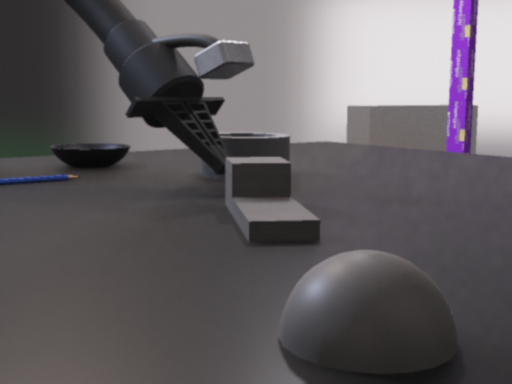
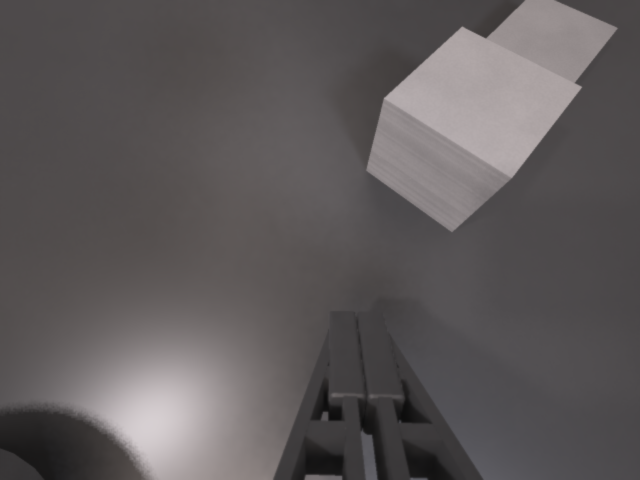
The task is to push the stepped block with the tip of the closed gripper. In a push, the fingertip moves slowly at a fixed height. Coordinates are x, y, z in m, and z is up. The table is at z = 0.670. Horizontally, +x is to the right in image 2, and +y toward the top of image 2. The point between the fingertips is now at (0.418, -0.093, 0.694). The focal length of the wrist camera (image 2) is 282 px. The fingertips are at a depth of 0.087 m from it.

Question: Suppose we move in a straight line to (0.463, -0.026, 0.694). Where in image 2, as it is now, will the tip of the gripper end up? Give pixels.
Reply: (459, 151)

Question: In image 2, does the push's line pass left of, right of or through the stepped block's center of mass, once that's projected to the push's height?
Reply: Through it

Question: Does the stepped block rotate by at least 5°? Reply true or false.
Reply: false
